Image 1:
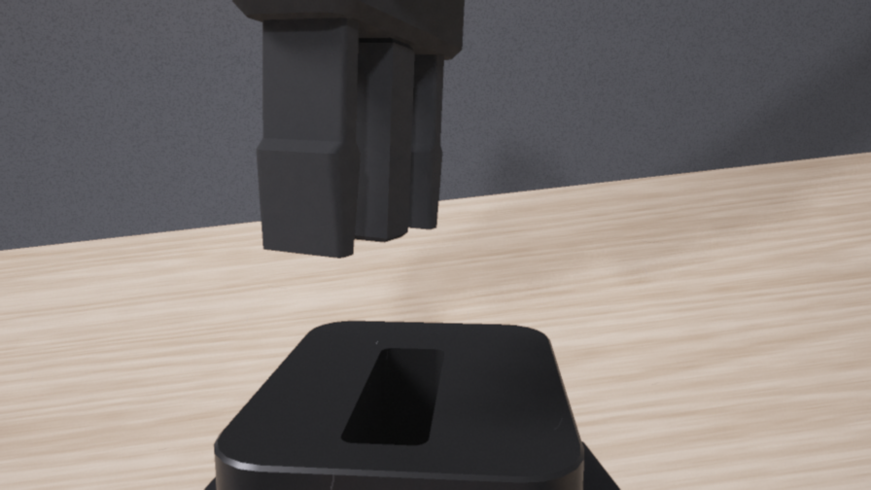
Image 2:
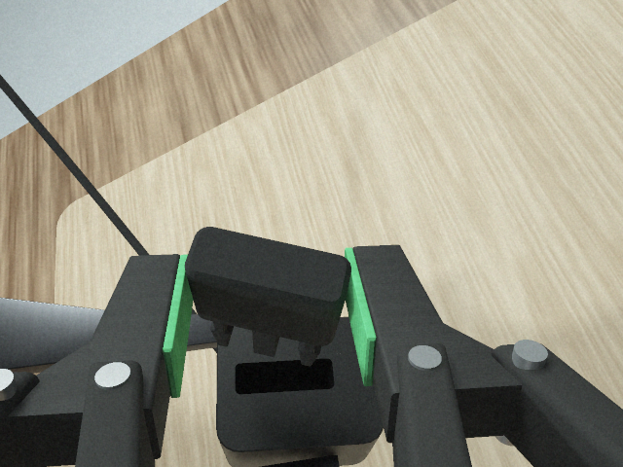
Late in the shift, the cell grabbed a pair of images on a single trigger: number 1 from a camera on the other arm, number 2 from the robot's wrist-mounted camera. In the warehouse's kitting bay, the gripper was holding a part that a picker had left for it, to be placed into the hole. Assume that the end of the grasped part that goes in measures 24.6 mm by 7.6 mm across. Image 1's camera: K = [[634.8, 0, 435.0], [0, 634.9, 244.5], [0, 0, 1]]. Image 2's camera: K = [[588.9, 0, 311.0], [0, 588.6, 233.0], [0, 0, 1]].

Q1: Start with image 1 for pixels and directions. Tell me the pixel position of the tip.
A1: [362, 236]
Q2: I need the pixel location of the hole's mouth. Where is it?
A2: [400, 388]
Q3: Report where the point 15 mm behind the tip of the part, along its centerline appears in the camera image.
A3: [365, 79]
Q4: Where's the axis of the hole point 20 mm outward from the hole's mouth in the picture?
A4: [399, 203]
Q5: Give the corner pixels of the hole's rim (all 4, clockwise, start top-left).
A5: [382, 347], [445, 349], [427, 446], [337, 442]
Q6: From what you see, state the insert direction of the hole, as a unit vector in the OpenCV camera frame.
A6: [0.00, 0.98, 0.18]
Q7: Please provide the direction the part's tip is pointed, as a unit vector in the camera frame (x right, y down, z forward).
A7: [-0.04, 0.99, 0.16]
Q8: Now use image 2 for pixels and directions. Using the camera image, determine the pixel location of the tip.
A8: [268, 340]
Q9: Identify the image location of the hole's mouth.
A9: [284, 376]
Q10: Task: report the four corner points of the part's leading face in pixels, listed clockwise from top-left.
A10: [226, 314], [318, 335], [311, 366], [217, 344]
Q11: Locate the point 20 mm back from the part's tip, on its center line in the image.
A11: [268, 307]
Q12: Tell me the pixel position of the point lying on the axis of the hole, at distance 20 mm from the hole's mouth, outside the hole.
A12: [284, 347]
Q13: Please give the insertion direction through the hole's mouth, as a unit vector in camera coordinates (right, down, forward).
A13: [-0.04, 0.52, 0.85]
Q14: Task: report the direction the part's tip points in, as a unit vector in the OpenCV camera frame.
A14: [-0.07, 0.49, 0.87]
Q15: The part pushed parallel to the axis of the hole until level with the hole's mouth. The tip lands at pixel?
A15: [269, 364]
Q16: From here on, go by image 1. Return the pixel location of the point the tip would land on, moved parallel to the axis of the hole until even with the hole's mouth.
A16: [365, 401]
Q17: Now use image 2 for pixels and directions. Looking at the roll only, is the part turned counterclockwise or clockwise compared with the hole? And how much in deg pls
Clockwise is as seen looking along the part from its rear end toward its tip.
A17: Clockwise, 16.3°
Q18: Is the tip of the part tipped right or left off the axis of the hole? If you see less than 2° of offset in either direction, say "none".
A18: none
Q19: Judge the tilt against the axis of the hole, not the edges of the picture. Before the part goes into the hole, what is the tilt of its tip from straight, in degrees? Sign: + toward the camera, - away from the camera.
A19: -2.2°
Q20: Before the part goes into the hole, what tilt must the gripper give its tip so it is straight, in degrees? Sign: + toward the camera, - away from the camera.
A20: +2.2°
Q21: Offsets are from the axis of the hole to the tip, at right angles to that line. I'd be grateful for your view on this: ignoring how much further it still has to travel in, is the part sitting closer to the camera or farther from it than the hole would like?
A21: farther
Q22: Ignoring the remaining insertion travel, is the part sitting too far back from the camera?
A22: Yes.
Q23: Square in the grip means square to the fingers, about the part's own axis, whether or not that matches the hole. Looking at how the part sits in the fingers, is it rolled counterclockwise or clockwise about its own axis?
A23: Clockwise
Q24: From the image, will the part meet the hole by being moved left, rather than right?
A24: No
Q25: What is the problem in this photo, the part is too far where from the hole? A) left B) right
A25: A
